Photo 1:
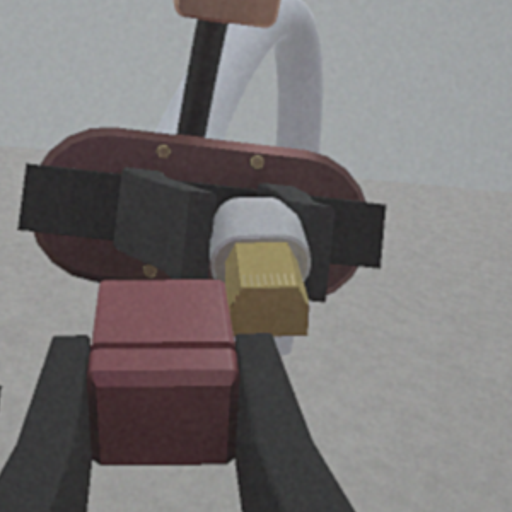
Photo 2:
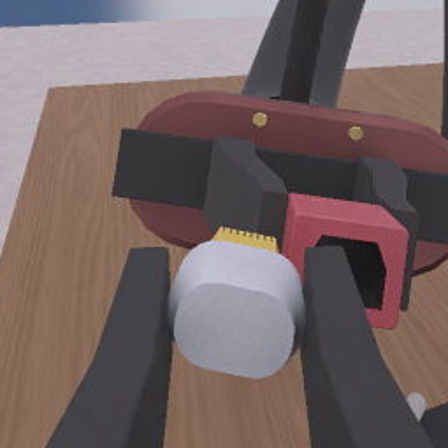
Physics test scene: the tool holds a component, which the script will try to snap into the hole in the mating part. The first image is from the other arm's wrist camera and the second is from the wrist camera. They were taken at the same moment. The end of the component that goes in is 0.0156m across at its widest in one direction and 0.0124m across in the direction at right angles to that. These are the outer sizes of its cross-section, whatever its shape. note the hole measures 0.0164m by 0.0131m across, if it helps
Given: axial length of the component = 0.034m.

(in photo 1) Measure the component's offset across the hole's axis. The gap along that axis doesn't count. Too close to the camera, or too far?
Too far.
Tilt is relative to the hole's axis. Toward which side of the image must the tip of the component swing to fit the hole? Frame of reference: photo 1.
Right
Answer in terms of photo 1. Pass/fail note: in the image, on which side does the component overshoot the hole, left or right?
Right
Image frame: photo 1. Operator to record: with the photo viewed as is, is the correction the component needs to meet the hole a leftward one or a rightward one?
Leftward
